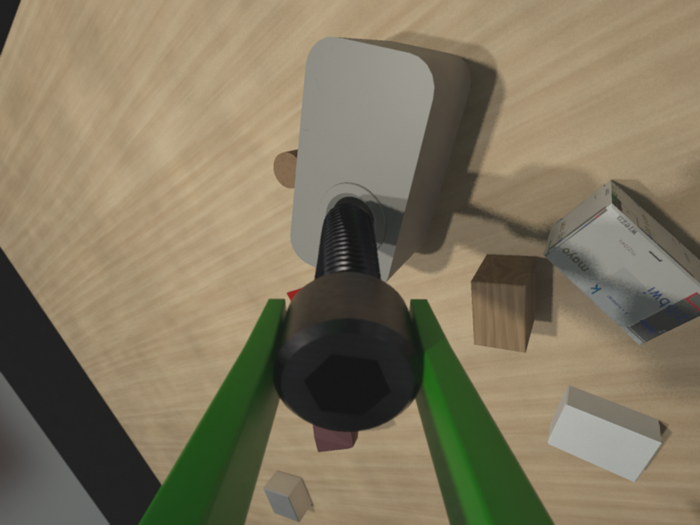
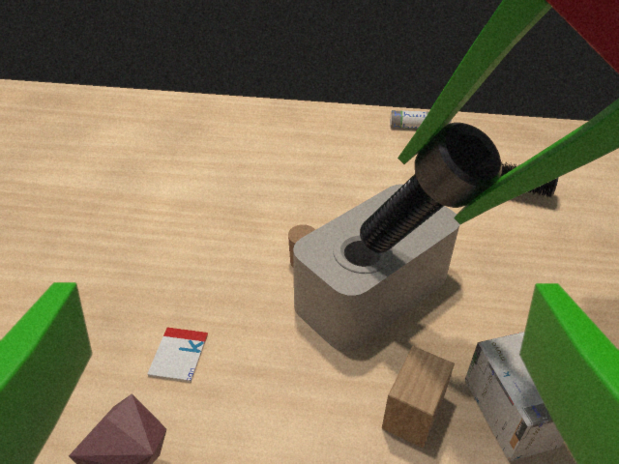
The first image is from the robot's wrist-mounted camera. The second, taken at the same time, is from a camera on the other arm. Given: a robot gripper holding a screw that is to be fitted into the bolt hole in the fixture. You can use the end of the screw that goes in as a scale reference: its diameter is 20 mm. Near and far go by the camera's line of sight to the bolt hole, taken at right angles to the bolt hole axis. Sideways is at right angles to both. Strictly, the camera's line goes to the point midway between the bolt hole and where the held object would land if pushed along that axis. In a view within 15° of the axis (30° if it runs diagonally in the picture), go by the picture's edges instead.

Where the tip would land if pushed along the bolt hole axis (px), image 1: [361, 217]
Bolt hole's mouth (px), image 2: [362, 250]

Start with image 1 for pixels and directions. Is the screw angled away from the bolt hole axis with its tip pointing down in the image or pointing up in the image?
Up

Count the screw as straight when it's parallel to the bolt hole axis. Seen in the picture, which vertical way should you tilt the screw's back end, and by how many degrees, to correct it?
Up, 19°
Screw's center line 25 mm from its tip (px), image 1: [347, 256]
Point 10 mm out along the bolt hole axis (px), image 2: [364, 237]
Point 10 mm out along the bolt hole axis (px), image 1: [338, 229]
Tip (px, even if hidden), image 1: [348, 226]
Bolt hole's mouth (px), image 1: [350, 221]
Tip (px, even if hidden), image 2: [375, 236]
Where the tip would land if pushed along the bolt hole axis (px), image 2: [373, 252]

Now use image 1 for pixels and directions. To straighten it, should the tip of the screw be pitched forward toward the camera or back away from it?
The tip should be pitched forward toward the camera.

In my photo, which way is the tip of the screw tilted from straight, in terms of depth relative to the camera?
Away from the camera

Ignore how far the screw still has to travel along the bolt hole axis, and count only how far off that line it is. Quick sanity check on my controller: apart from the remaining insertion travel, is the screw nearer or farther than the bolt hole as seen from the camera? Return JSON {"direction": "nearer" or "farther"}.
{"direction": "nearer"}
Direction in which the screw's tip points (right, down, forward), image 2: [-0.38, 0.42, 0.82]
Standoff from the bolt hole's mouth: 11.3 mm
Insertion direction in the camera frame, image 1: [0.49, -0.40, 0.78]
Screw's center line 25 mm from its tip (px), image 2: [399, 215]
